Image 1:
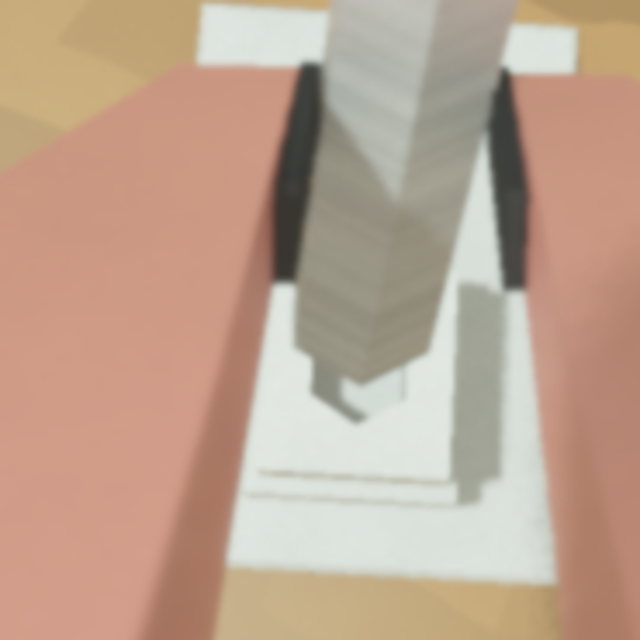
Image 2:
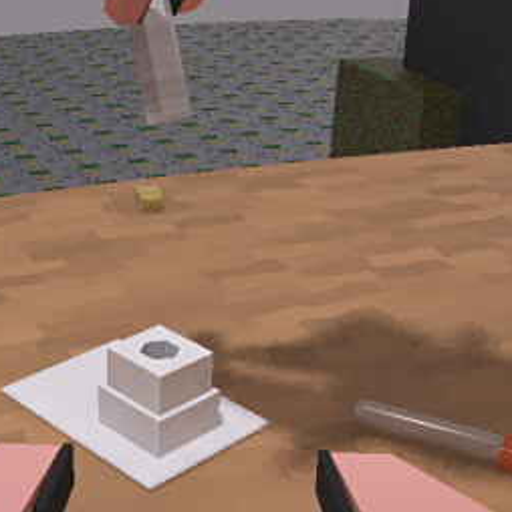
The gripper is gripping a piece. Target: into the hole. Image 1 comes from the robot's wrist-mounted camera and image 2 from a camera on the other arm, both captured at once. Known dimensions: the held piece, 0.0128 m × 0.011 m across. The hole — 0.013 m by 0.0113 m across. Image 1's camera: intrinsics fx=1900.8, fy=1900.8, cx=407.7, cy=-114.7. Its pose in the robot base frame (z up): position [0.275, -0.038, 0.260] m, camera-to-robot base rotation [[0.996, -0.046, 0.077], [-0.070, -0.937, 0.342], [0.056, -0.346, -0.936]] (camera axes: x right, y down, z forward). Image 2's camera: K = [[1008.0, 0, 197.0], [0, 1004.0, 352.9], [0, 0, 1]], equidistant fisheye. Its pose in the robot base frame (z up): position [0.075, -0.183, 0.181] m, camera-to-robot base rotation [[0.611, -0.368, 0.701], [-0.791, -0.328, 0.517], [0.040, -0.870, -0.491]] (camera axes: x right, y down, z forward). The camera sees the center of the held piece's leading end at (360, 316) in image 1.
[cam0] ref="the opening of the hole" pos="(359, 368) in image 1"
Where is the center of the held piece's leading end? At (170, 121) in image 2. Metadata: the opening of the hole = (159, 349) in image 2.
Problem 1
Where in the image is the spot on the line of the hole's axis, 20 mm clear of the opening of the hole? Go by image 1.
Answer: (365, 348)

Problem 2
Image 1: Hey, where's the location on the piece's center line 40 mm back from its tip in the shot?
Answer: (417, 16)

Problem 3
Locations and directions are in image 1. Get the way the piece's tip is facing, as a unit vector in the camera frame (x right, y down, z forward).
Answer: [-0.11, 0.66, 0.74]

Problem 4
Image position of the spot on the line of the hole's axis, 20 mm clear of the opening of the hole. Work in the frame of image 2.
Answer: (161, 291)

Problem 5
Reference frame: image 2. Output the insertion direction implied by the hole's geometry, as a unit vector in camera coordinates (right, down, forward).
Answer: [-0.04, 0.87, 0.49]

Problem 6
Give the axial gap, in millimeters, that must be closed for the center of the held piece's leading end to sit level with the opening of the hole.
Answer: 73.7 mm

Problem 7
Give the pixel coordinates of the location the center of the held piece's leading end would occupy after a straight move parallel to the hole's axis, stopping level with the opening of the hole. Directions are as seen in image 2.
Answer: (163, 356)

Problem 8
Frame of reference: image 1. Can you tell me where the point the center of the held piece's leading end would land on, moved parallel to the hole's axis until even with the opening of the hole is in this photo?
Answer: (340, 400)

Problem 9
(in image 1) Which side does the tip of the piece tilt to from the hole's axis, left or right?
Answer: left

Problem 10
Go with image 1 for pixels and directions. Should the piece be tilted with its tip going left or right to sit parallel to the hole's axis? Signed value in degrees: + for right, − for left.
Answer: 3

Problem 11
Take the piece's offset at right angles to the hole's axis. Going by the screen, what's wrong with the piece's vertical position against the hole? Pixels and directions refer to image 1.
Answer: It's low

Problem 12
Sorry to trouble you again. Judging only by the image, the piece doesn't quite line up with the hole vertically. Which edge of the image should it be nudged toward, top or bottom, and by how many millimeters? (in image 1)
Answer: Top, 3.6 mm

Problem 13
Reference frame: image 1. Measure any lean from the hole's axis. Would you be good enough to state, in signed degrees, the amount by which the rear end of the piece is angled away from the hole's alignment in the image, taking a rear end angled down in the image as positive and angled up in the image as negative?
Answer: -21°

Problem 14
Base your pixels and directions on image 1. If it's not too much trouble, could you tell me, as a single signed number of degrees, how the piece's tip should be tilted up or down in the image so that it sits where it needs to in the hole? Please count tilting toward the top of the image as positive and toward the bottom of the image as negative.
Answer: +21°

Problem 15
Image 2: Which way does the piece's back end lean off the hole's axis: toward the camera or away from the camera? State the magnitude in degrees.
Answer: away, 17°

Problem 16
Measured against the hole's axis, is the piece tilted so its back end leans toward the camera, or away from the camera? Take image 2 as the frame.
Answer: away
